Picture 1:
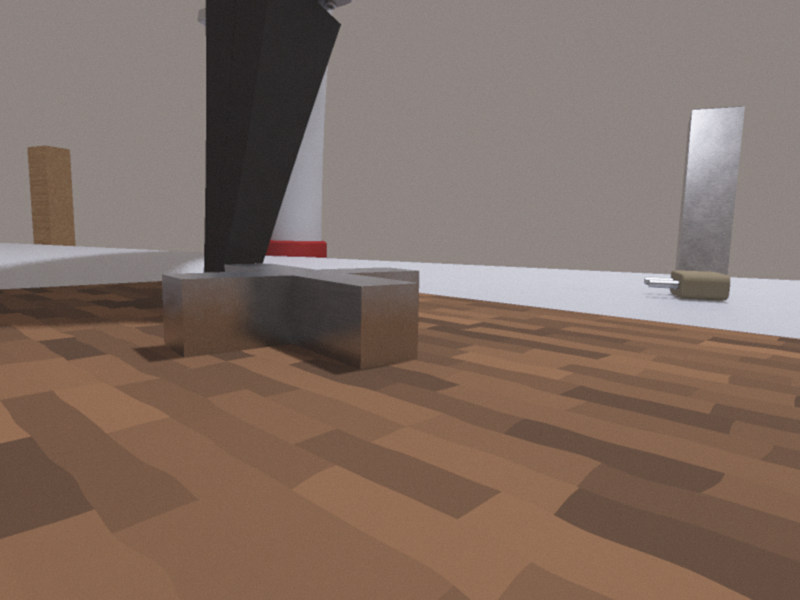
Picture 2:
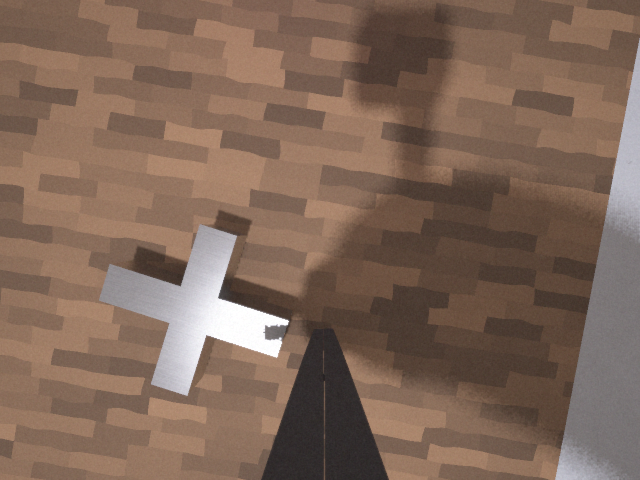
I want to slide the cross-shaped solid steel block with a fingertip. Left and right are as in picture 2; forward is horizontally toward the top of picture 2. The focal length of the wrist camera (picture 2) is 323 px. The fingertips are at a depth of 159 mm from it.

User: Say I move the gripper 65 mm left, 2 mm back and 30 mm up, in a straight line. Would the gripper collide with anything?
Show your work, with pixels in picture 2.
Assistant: Path of the gripper's tip: (323, 343) to (162, 374)
Height above the table: 8 mm to 38 mm
After 15 mm, a finger hits the cross-shaped solid steel block at (283, 335).
Answer: Yes
